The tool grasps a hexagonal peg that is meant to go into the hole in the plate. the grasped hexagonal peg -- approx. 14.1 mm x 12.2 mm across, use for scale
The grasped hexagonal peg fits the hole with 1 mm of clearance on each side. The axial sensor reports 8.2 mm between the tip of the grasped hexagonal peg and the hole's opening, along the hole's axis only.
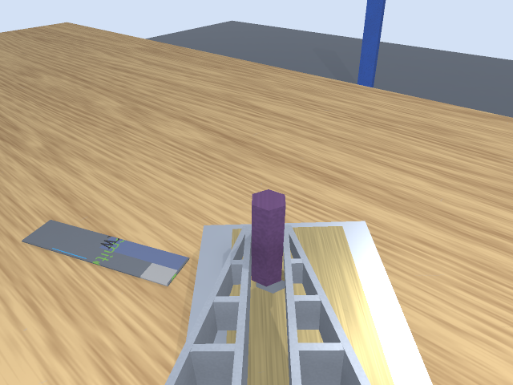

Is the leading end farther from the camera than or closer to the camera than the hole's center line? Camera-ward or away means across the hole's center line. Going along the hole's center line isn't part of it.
Closer
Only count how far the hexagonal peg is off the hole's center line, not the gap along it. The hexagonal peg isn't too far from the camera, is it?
No, it isn't.
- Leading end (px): [266, 274]
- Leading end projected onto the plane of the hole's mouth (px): [266, 288]
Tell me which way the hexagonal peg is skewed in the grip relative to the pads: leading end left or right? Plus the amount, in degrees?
Left, 3 deg
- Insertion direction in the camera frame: [0.02, 0.84, 0.54]
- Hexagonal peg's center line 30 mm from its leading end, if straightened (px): [265, 215]
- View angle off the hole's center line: 45 deg
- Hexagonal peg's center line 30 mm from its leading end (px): [268, 215]
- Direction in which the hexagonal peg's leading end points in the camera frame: [-0.01, 0.84, 0.54]
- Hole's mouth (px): [272, 279]
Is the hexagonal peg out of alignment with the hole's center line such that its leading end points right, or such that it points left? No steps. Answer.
Left
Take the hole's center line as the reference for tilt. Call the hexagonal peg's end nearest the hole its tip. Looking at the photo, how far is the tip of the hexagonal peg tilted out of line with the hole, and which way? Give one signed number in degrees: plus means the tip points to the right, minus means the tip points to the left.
-2°
